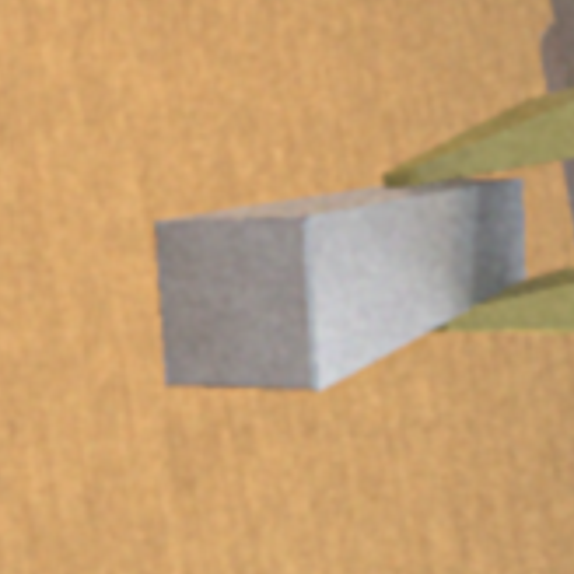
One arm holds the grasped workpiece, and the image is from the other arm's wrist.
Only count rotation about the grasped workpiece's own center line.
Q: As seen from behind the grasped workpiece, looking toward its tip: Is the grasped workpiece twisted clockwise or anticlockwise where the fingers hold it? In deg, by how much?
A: 9 deg anticlockwise
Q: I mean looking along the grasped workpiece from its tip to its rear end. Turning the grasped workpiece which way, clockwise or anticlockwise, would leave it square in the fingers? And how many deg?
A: 9 deg anticlockwise
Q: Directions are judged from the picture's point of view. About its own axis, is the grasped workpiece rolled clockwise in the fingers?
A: yes
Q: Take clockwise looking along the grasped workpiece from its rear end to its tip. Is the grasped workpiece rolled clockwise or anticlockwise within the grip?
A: anticlockwise
